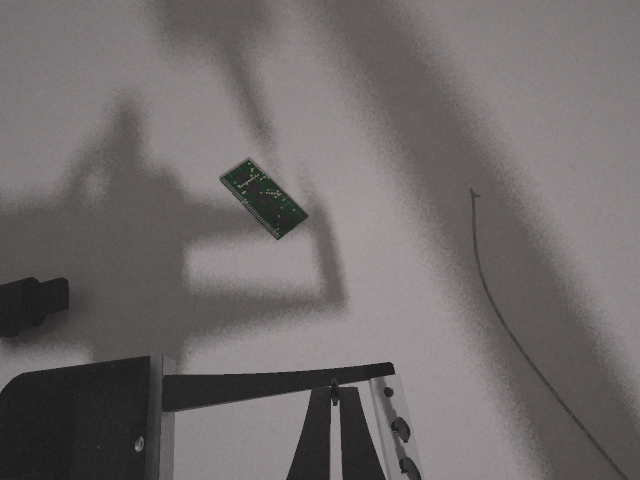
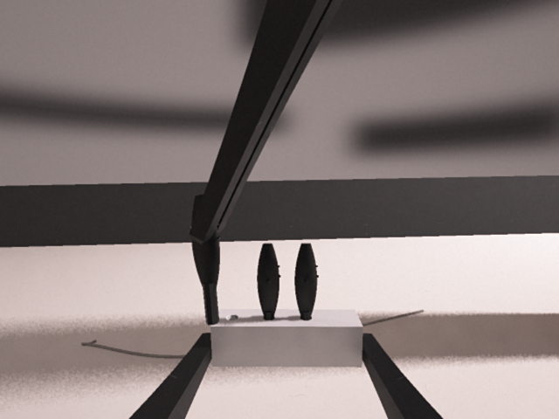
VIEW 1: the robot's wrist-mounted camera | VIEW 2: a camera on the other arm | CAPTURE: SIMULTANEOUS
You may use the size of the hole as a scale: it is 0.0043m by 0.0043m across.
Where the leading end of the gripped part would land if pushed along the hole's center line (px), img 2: (214, 355)
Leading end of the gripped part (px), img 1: (335, 396)
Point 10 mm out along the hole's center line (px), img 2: (231, 292)
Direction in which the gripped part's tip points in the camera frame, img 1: [0.05, 0.46, 0.88]
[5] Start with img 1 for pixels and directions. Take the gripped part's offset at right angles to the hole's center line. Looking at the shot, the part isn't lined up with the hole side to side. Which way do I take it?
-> Right
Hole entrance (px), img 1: (388, 391)
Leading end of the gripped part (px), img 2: (212, 322)
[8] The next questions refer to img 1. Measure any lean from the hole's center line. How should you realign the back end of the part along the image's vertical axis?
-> Tilt it down
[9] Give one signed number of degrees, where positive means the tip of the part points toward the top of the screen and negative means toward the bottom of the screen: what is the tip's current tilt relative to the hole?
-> -2
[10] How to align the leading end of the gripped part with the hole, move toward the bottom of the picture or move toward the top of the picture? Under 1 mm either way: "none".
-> Up
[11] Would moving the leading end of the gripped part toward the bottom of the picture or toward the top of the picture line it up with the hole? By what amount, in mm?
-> Up, 2.3 mm
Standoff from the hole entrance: 11.1 mm
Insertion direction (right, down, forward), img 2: [0.01, 0.99, 0.15]
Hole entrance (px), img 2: (232, 317)
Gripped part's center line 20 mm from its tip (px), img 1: (335, 392)
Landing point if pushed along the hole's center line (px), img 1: (335, 397)
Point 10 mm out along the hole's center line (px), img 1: (391, 390)
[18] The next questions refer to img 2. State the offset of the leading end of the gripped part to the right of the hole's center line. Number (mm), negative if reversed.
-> -6.6
